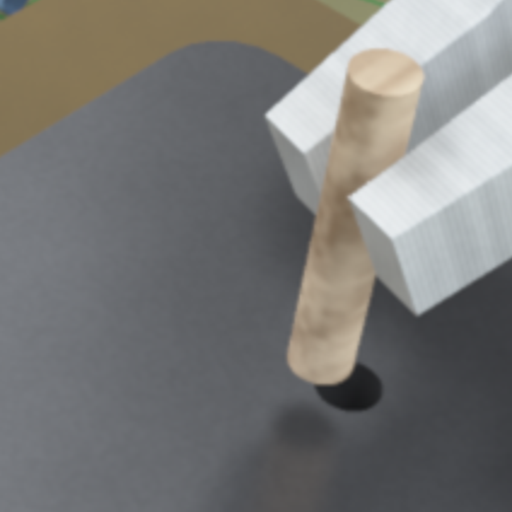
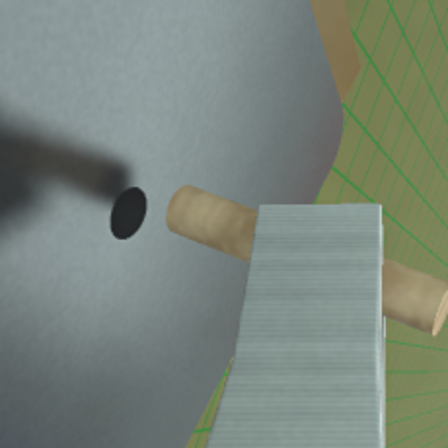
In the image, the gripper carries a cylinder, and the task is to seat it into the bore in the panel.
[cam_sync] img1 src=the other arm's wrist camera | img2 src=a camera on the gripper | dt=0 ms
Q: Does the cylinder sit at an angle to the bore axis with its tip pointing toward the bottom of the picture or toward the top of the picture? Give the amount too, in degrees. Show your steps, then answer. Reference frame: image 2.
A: Tip at [181, 209]
30 mm back along its center line: [440, 308]
If it were straight, that would be at [440, 308]
The difference has a component of 0.0 px toward the top of the picture
At about 10.33 px/mm, that's 0.0 / 10.33 = 0.0 mm
Its rear end leans asin(0.0 / 30) = 0° that way
Answer: 0 deg
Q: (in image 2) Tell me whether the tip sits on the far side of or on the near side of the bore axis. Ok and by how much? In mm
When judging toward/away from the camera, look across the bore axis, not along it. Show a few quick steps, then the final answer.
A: Image 2: tip at [181, 209], bore at [129, 213]
Image 1: tip at [320, 360], bore at [348, 385]
Let g be the gap along the axis, d the offset away from image 2's camera, and s the offset downward in image 2
s ≈ -2.5 mm
In image 2 it looks 4.7 mm out along the axis: 0.82 g + 0.57 d + 0.01 s = 4.7
In image 1 it looks -2.7 mm across the axis (right is positive): -0.97 d + 0.22 s = -2.7
Solving: g = 4.2 mm, d = 2.2 mm
Answer: far side, 2.2 mm
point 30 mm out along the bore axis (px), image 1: [415, 112]
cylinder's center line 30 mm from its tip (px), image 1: [384, 75]
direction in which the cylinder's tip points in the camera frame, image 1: [-0.03, 0.71, 0.71]
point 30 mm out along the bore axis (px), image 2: [386, 315]
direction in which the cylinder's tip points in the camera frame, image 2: [-0.90, -0.36, 0.24]
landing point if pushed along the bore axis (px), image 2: [149, 196]
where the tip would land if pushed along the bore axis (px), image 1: [312, 394]
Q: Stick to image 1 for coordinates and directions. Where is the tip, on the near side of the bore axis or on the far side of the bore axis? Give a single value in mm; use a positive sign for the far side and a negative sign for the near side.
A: -1.9
